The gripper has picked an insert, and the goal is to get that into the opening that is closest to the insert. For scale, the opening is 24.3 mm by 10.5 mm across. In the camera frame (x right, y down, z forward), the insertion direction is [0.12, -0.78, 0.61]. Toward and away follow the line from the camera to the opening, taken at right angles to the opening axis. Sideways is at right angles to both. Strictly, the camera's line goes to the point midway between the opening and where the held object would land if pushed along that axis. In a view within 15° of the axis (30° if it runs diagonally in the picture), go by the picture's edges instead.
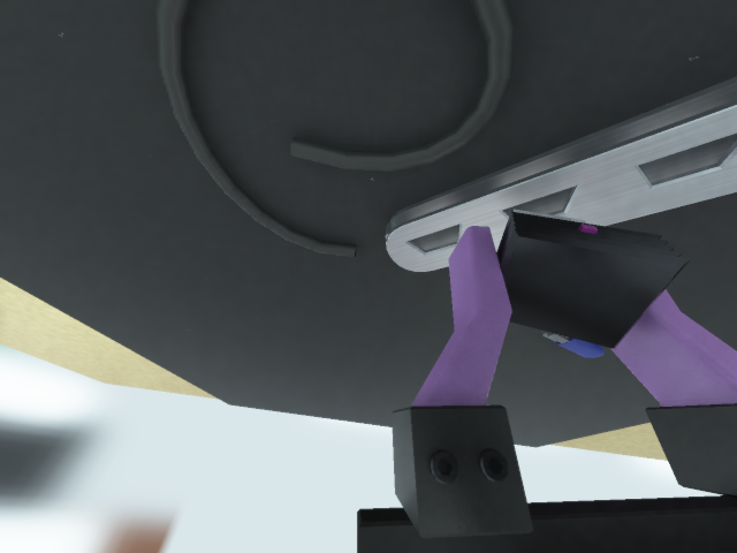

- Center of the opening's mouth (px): (539, 210)
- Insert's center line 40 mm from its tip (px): (566, 291)
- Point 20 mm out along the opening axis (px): (555, 248)
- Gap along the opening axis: 10.0 mm
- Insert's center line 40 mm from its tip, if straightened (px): (583, 328)
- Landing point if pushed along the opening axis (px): (535, 207)
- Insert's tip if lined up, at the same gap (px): (546, 228)
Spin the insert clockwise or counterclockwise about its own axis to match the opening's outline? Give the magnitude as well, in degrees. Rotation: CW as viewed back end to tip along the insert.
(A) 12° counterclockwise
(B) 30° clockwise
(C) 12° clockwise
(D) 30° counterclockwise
D
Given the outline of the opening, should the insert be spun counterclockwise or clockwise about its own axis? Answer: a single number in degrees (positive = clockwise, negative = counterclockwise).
-30
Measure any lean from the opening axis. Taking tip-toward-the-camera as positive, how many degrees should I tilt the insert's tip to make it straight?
22 degrees
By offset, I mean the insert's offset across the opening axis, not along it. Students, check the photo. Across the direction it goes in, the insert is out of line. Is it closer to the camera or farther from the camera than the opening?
Closer
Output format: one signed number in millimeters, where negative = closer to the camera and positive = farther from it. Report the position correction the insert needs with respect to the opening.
2.2
